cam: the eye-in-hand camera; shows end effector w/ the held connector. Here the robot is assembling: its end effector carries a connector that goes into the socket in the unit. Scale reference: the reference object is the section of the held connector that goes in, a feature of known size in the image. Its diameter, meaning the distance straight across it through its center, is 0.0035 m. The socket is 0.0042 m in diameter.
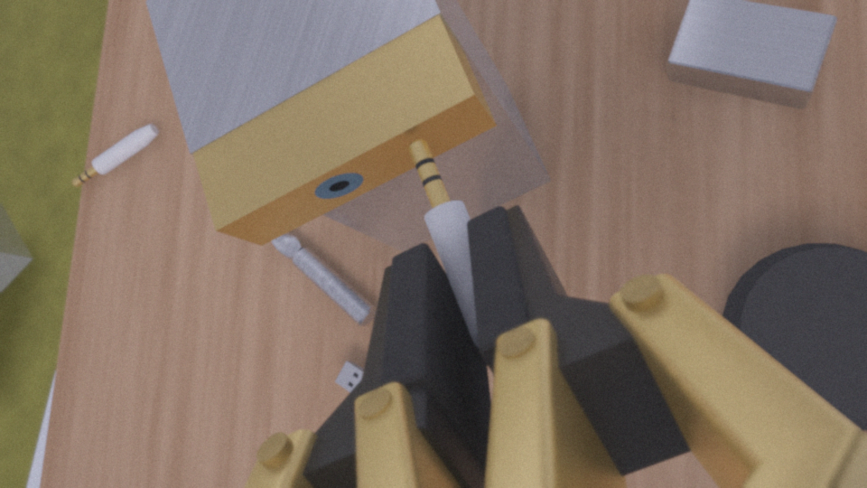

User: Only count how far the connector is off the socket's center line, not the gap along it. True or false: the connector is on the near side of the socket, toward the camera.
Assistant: True

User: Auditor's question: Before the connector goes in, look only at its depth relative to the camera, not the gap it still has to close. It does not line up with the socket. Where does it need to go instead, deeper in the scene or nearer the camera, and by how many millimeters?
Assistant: Deeper in the scene, 9.1 mm

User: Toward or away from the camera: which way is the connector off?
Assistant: Toward the camera

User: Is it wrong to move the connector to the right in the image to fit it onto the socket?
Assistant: Yes

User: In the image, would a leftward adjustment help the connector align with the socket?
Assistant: Yes
